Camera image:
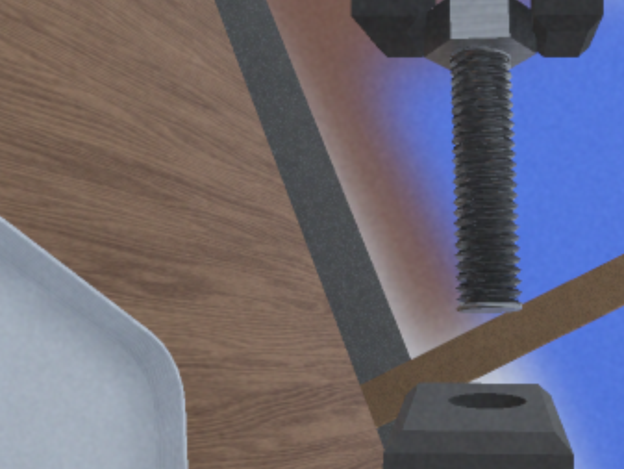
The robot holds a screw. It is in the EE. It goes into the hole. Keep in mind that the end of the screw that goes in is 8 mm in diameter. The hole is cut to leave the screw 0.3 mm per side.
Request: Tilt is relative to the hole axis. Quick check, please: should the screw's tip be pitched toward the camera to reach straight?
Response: No

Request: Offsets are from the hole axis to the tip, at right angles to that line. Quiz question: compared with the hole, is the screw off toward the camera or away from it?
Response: Away from it

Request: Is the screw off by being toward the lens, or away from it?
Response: Away from the lens, 5.5 mm.

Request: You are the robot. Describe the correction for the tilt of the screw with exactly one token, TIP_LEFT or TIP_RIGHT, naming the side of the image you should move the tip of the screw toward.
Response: TIP_LEFT

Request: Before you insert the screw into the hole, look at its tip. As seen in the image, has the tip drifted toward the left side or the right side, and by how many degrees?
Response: The right side, 2 degrees
